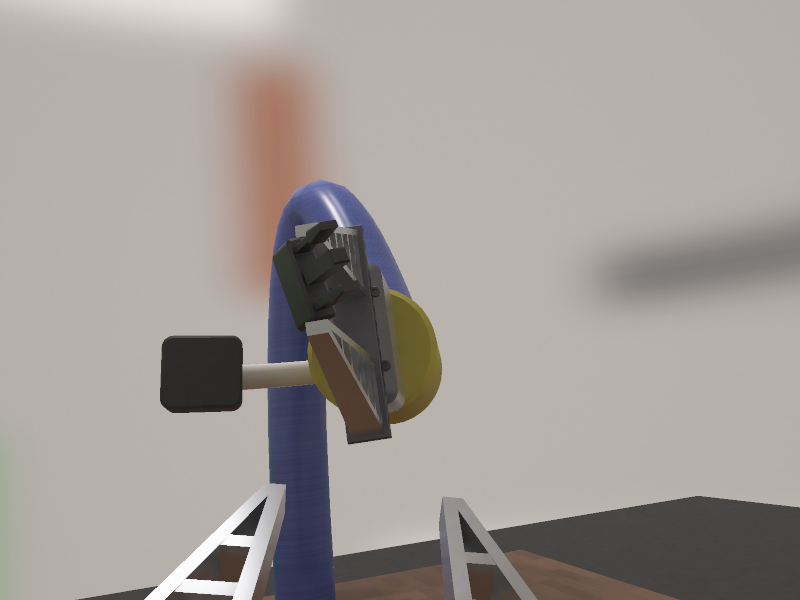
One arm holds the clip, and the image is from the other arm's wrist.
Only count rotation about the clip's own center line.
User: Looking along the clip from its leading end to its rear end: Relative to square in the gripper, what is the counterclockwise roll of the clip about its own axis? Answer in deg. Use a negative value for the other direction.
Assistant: 14.3

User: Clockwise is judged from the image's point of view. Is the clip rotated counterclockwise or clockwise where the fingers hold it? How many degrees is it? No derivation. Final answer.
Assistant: 14.3 degrees counterclockwise

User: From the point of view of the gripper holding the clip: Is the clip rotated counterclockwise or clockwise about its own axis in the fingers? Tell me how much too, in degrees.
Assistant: 14.3 degrees clockwise
